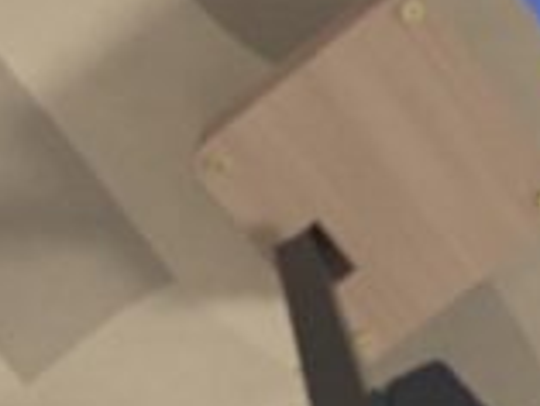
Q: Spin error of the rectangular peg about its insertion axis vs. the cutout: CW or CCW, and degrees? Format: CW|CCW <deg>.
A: CW 13
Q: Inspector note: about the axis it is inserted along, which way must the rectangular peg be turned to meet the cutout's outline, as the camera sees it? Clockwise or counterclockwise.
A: counterclockwise
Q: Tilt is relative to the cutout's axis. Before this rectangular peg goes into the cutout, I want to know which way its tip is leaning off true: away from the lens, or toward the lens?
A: Toward the lens
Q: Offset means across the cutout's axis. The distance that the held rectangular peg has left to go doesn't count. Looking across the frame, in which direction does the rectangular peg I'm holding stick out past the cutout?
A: To the left.
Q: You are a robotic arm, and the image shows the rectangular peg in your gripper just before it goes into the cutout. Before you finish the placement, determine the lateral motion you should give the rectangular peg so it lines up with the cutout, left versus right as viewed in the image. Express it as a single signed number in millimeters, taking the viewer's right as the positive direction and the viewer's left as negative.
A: +4.2 mm
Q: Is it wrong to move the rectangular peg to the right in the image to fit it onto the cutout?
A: No
